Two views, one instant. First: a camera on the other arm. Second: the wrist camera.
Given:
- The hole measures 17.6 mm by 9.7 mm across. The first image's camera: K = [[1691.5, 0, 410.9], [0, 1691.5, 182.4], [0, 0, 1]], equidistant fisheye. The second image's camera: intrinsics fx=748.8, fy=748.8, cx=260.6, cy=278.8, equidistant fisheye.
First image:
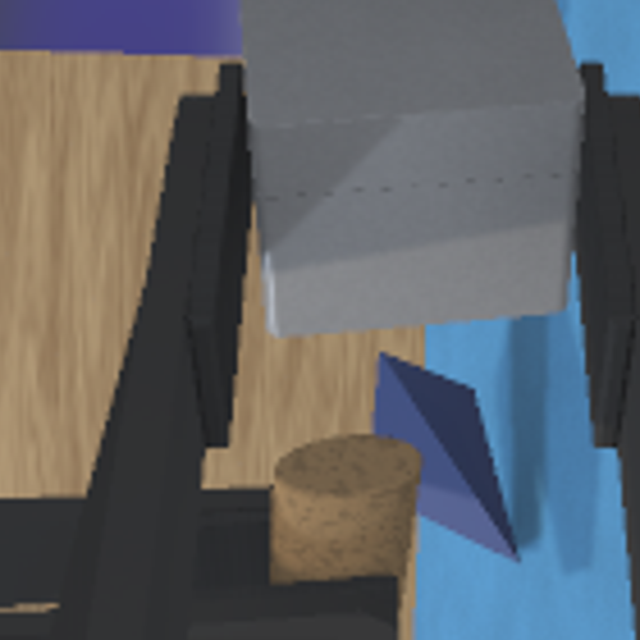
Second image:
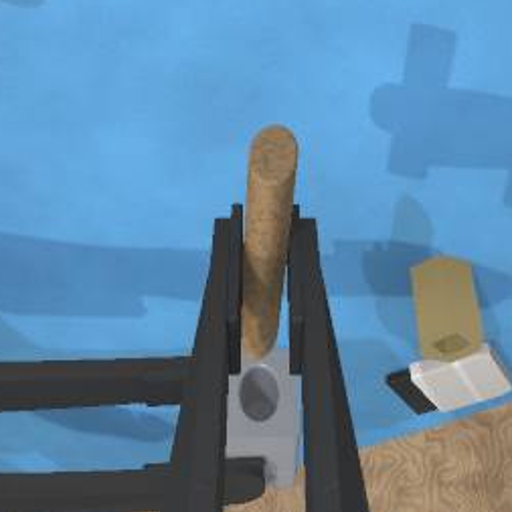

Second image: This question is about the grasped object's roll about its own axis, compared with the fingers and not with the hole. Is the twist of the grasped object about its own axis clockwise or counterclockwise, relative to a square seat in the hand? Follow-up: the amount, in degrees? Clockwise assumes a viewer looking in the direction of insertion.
Clockwise, 7°
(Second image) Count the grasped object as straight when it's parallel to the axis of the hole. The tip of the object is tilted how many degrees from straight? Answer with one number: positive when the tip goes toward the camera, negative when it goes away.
-5°
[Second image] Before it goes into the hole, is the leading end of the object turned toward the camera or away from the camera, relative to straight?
away
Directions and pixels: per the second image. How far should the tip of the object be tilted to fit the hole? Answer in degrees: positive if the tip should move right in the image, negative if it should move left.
+3°
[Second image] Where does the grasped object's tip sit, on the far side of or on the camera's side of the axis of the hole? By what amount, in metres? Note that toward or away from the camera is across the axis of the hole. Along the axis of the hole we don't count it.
Camera's side, 0.0064 m
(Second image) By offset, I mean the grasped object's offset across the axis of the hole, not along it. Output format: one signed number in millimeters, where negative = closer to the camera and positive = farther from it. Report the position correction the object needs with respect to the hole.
6.4
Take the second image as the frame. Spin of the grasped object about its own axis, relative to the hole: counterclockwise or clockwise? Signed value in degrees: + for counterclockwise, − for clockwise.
-6
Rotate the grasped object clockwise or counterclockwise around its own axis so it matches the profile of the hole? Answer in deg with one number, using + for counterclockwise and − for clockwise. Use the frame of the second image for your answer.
6
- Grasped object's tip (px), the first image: (348, 464)
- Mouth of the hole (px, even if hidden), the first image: (407, 251)
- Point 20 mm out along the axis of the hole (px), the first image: (408, 394)
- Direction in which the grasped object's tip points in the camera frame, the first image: [0.08, -0.72, -0.69]
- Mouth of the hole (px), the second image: (259, 392)
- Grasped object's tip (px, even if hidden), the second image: (259, 329)
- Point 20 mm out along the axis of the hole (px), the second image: (259, 339)
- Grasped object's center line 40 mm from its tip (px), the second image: (270, 189)
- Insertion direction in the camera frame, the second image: [0.00, 0.72, 0.70]
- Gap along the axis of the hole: 0.0303 m
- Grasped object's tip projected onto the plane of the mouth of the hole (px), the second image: (259, 412)
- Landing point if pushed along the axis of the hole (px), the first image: (339, 256)
